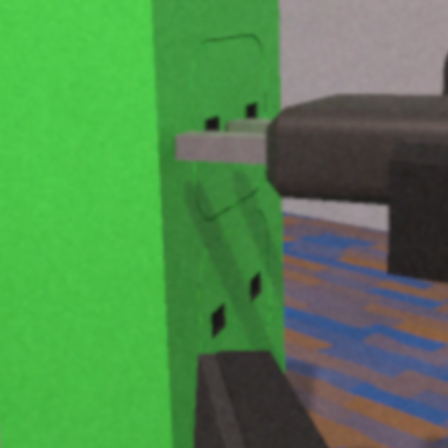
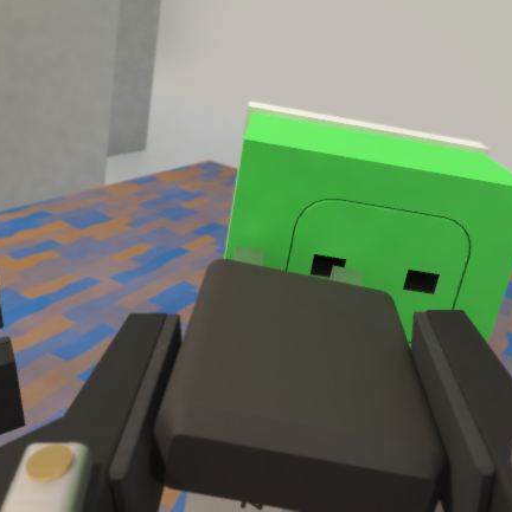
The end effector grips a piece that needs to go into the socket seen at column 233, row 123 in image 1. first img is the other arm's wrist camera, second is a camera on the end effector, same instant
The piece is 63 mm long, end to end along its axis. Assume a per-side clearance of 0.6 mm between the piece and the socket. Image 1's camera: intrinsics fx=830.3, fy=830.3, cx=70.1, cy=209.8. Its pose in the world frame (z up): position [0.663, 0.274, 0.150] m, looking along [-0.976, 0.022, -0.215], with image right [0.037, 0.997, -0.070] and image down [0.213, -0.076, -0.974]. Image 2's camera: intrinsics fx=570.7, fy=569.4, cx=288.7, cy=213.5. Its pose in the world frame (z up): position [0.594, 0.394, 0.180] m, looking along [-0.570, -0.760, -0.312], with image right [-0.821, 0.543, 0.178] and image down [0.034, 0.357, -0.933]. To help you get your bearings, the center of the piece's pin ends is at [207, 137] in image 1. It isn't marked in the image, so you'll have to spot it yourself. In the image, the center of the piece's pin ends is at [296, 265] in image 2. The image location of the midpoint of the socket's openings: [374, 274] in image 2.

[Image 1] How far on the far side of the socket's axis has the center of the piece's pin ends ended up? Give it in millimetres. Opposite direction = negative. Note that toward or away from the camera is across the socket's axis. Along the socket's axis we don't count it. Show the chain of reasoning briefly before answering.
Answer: Image 1: tip at [207, 137], socket at [233, 123]
Image 2: tip at [296, 265], socket at [374, 274]
Let g be the gap along the axis, d the offset away from image 1's camera, and s the offset downward in image 1
s ≈ 2.6 mm
In image 1 it looks -4.4 mm out along the axis: 0.94 g + 0.34 d = -4.4
In image 2 it looks -15.7 mm across the axis (right is positive): 0.77 d - 0.63 s = -15.7
Solving: g = 1.9 mm, d = -18.3 mm
Final answer: -18.3
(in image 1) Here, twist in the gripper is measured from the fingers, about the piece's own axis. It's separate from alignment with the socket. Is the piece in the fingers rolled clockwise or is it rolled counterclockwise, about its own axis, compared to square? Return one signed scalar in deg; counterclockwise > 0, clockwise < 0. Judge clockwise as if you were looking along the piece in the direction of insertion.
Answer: -13
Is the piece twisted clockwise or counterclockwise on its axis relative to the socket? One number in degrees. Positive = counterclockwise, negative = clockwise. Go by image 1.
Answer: -2
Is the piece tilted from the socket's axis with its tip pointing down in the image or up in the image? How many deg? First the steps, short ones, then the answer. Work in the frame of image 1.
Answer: Tip at [207, 137]
20 mm back along its center line: [323, 141]
If it were straight, that would be at [324, 138]
The difference has a component of 3.4 px down in the image
At about 6.22 px/mm, that's 3.4 / 6.22 = 0.5 mm
Its tail end leans asin(0.5 / 20) = 1° that way, so its tip points up in the image
Final answer: up, 1°
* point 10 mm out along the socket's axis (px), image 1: [284, 123]
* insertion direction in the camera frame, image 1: [-0.86, -0.05, 0.51]
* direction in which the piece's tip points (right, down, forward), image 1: [-0.85, -0.08, 0.52]
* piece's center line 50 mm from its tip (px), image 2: [298, 414]
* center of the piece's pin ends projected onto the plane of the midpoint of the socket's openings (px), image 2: [296, 262]
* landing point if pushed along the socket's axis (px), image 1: [197, 137]
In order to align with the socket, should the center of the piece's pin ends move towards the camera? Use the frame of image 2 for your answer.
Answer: no
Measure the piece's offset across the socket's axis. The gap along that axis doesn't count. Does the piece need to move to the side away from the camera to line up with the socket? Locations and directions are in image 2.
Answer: Yes
